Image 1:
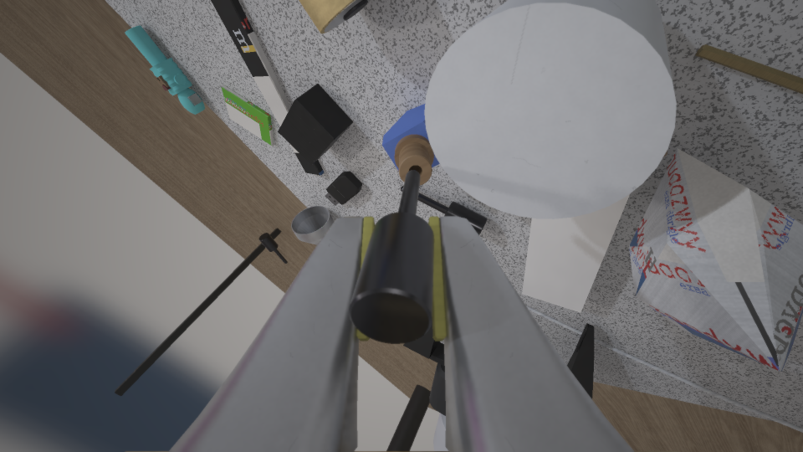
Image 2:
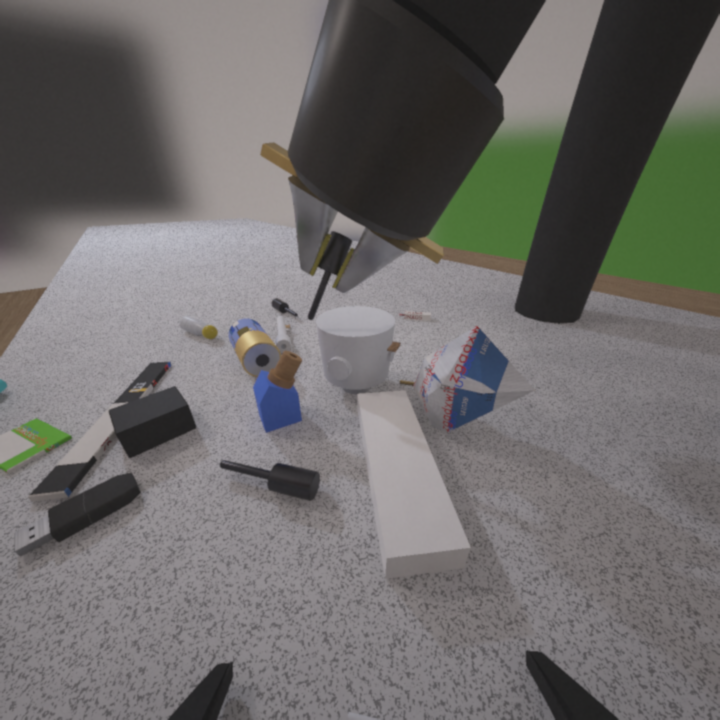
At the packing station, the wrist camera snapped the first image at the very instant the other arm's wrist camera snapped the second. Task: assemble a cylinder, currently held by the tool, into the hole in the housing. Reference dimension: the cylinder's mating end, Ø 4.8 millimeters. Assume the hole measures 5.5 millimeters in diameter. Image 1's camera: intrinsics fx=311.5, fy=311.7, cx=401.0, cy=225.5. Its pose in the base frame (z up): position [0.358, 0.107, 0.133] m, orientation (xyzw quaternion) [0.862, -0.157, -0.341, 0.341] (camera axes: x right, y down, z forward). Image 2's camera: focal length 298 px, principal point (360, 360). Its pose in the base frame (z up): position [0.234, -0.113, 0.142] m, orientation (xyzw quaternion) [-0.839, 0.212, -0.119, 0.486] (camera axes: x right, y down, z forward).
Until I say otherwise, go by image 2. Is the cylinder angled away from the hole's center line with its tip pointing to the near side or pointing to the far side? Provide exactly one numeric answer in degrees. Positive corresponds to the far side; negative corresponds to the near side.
+1
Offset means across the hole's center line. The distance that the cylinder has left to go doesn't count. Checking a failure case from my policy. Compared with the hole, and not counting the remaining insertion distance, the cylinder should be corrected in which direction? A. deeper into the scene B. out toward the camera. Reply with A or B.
B
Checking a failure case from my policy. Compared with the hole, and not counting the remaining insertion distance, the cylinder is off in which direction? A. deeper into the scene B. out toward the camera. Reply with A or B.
A
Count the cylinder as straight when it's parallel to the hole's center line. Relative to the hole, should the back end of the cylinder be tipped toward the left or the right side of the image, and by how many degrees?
Toward the right side, 6 degrees
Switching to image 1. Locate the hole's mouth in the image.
(415, 171)
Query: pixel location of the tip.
(413, 174)
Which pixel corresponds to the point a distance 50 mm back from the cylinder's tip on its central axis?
(394, 287)
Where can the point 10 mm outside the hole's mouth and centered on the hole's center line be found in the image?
(416, 182)
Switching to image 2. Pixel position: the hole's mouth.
(293, 355)
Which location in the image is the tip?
(309, 320)
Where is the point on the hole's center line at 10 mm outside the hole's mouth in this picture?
(300, 342)
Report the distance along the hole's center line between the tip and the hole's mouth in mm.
24 mm
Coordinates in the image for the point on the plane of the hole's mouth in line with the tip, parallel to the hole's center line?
(293, 351)
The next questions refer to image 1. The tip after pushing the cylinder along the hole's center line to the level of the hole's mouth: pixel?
(411, 148)
